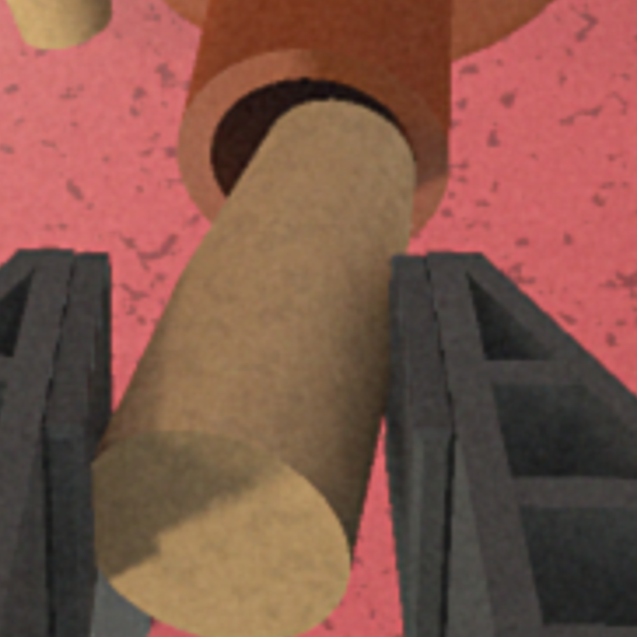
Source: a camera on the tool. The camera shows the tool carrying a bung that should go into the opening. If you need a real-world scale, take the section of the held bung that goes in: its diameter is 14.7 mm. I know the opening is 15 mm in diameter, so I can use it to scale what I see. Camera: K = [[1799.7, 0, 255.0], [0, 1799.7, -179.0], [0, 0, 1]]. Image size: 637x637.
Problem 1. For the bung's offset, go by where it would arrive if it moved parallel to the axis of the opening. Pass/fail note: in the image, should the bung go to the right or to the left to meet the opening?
To the left

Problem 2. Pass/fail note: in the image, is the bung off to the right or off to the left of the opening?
Off to the right

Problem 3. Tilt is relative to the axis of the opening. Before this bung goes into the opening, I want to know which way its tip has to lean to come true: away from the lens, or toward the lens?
Toward the lens

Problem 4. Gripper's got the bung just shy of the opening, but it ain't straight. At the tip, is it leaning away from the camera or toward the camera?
Away

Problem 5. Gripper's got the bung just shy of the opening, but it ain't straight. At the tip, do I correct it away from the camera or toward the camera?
Toward

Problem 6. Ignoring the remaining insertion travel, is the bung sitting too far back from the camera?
No.

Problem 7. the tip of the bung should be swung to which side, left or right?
left
